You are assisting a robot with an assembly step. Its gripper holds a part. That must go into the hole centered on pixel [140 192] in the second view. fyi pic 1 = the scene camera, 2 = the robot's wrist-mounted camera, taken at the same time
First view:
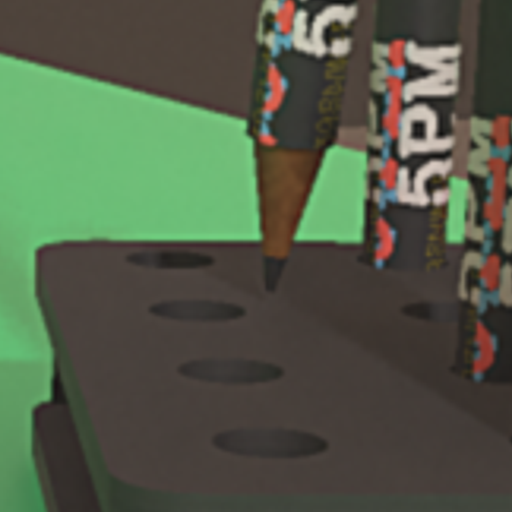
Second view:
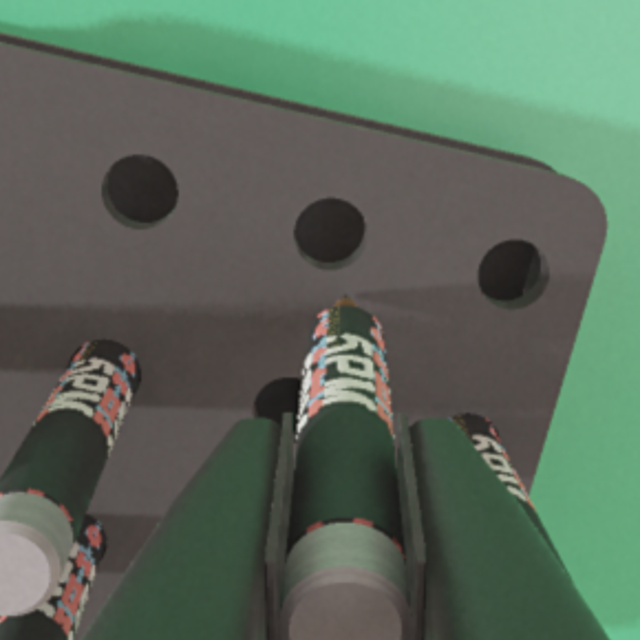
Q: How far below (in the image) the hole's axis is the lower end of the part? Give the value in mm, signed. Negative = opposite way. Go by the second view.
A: 19.8
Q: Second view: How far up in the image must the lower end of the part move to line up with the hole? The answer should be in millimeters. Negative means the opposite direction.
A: 19.8
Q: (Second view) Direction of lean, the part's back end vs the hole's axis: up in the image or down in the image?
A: Down
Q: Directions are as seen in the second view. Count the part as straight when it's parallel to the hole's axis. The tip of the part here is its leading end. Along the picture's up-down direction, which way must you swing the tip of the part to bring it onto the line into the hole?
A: Downward
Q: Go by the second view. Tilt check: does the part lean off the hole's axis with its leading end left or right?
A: Right
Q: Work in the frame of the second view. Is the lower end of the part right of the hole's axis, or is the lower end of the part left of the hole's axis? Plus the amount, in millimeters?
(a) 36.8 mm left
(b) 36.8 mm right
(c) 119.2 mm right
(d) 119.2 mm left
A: b
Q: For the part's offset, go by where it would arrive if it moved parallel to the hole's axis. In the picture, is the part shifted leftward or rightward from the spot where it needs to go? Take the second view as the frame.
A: It's shifted rightward.
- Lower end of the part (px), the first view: (269, 291)
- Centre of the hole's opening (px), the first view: (230, 370)
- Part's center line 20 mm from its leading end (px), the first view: (289, 150)
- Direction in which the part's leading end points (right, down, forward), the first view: [-0.10, 0.93, 0.36]
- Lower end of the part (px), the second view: (345, 297)
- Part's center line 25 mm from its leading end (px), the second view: (345, 349)
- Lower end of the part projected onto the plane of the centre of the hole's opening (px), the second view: (344, 295)
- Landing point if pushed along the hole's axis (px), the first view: (269, 303)
